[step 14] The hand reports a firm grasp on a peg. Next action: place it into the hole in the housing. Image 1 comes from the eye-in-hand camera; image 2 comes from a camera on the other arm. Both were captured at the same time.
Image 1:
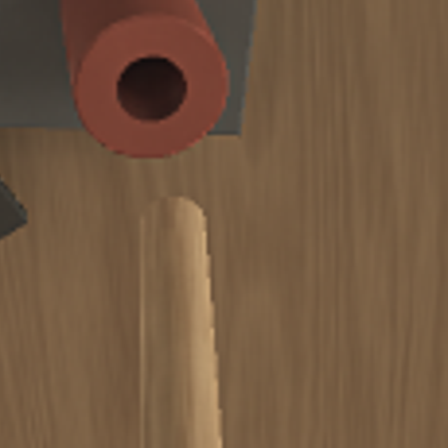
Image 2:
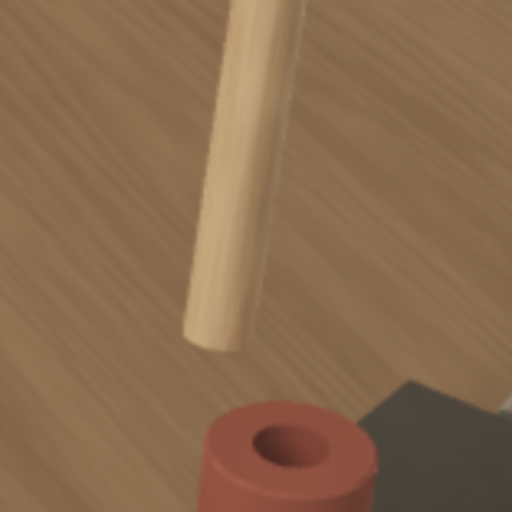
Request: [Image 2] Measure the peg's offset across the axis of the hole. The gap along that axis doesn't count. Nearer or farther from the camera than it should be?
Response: farther

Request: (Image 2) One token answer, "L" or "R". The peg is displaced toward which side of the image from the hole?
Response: L

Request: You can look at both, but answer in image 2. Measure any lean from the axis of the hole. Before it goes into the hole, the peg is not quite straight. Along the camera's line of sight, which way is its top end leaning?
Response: Away from the camera

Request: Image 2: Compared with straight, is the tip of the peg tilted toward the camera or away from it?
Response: The tip is tilted 8° toward the camera.

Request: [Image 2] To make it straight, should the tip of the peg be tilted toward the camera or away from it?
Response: The tip should be tilted 8° away from the camera.

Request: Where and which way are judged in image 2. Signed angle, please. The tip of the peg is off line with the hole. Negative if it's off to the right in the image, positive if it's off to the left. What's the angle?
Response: 2°

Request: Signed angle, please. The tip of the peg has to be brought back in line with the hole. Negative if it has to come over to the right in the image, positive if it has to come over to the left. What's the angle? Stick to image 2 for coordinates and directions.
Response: -2°

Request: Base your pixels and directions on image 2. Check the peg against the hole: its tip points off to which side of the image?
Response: Left
